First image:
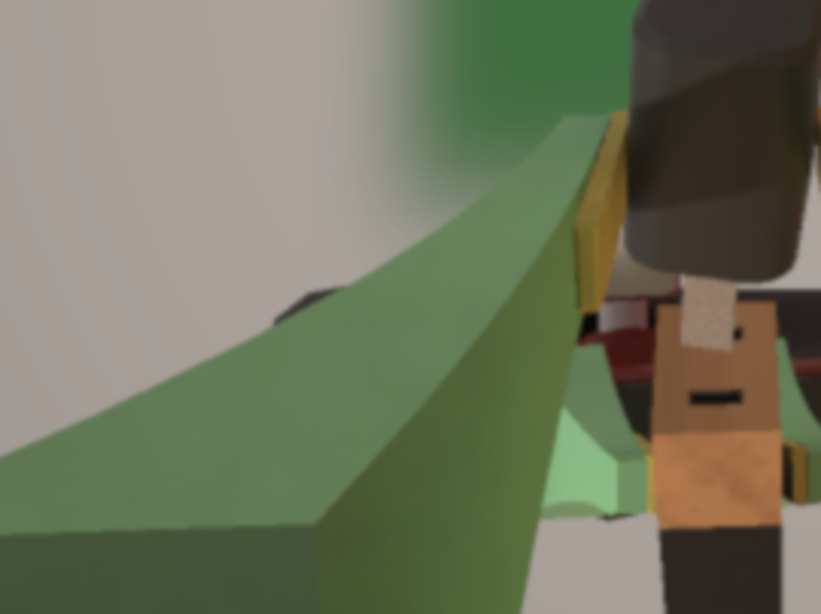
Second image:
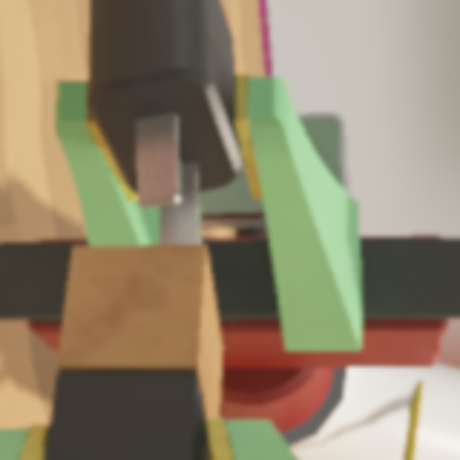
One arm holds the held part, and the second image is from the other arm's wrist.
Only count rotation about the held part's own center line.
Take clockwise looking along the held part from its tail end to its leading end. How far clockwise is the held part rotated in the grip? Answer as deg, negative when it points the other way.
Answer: 9
